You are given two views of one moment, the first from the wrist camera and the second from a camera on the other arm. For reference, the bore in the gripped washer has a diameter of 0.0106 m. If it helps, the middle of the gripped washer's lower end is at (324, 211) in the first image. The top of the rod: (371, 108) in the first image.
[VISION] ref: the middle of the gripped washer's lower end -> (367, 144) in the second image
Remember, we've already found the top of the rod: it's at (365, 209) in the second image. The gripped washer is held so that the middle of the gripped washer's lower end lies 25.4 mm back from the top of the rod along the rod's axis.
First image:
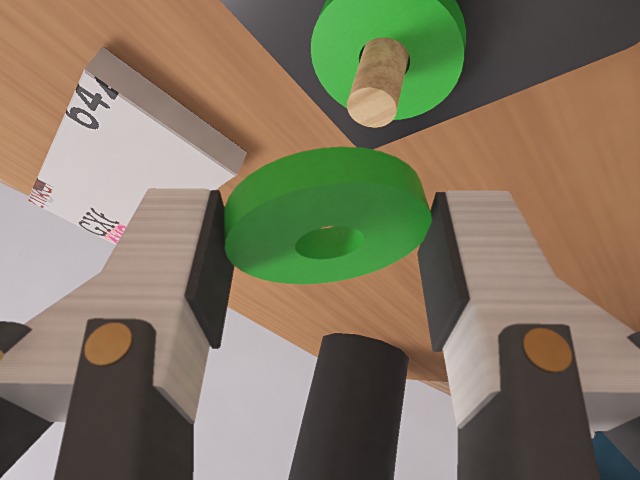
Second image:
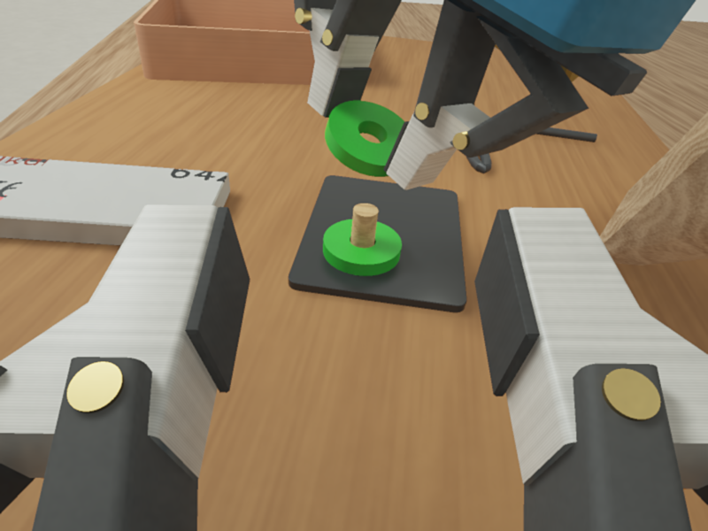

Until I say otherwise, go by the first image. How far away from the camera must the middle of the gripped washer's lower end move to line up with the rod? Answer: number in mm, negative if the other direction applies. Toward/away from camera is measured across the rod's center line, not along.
0

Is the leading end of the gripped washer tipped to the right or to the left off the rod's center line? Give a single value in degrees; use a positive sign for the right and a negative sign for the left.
-22

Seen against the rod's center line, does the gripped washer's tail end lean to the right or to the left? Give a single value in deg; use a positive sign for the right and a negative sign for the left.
+22

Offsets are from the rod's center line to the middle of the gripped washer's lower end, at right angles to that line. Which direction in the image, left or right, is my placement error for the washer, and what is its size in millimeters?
Left, 3 mm

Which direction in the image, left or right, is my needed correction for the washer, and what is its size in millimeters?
Right, 3 mm
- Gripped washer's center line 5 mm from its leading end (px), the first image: (328, 239)
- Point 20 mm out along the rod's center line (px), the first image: (349, 190)
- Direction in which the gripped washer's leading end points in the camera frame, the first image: [-0.13, -0.87, 0.47]
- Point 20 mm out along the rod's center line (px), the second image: (370, 161)
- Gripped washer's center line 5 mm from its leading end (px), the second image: (372, 133)
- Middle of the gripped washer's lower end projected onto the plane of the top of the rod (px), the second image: (361, 206)
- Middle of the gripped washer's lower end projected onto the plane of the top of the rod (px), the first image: (356, 104)

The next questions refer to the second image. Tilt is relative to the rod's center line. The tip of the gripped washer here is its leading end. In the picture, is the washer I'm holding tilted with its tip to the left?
Yes

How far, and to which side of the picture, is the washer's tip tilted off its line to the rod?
14° to the left

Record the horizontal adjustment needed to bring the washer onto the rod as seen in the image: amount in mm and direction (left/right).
2 mm right

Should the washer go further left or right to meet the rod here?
right
